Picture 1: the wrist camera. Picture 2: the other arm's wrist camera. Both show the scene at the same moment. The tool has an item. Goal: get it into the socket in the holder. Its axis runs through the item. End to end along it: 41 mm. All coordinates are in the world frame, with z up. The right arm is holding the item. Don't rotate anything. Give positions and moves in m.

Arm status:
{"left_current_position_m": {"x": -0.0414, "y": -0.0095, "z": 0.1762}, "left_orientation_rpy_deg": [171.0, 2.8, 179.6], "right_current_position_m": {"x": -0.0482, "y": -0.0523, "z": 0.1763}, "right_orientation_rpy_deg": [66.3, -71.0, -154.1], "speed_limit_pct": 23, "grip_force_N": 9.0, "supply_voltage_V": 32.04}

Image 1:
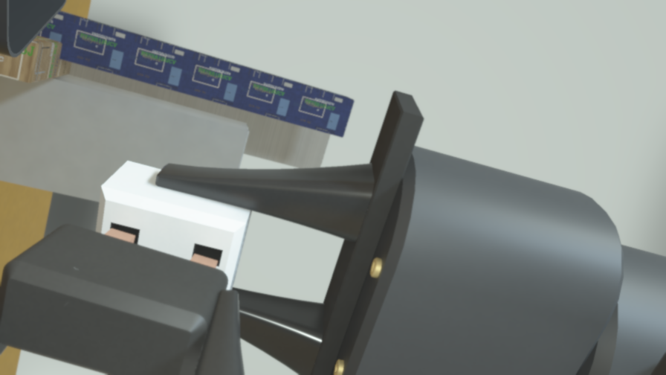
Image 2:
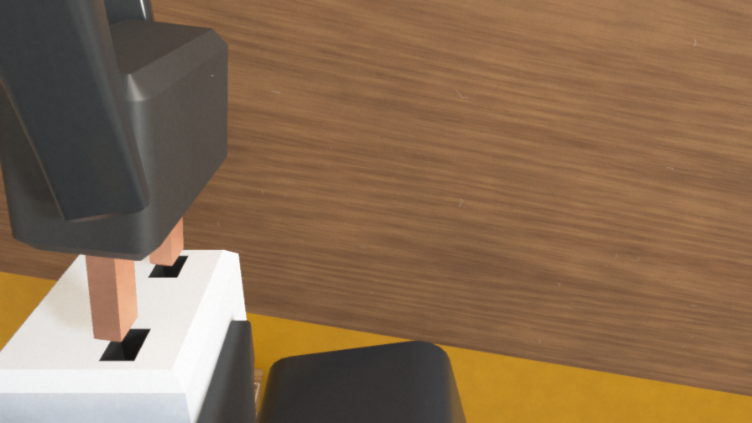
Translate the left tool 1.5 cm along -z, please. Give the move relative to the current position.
{"x": 0.0000, "y": 0.0000, "z": -0.0150}
